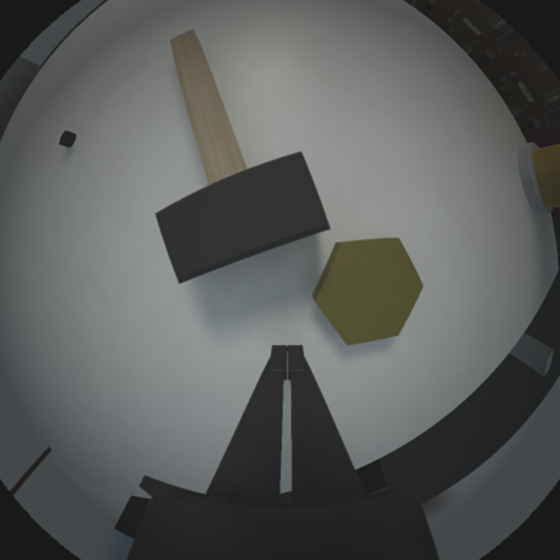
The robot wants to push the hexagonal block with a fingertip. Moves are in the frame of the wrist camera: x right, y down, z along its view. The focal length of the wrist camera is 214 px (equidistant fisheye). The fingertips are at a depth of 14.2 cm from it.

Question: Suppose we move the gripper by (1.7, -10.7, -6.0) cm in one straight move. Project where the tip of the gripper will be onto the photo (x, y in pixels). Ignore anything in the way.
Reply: (329, 150)

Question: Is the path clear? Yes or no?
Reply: No

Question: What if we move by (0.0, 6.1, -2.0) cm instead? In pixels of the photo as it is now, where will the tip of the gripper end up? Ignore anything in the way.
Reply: (287, 435)

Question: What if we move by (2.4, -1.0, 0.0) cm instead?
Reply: (321, 334)
